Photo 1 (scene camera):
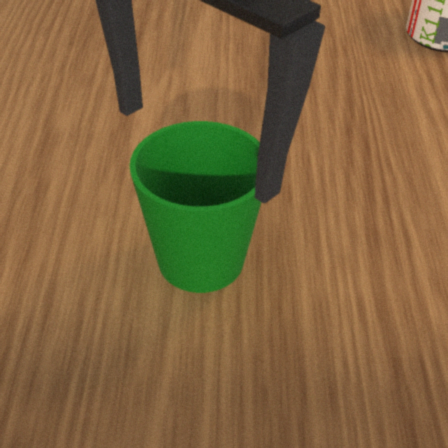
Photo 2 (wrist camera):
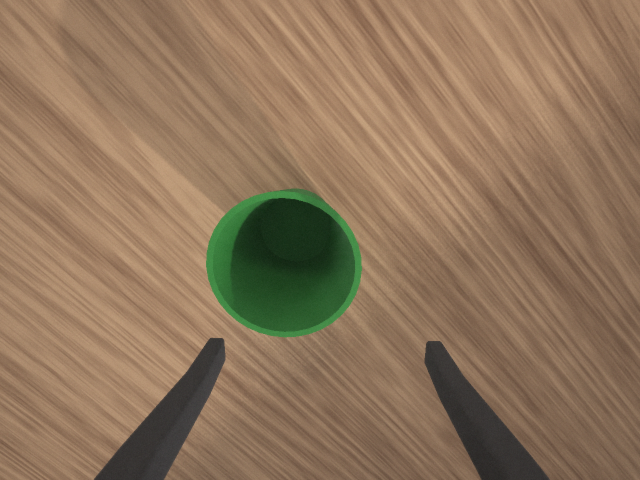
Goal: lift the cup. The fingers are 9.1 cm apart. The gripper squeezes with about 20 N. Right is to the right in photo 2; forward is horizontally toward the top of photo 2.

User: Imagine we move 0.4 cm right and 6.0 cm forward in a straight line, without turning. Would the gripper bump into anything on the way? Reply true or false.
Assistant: false
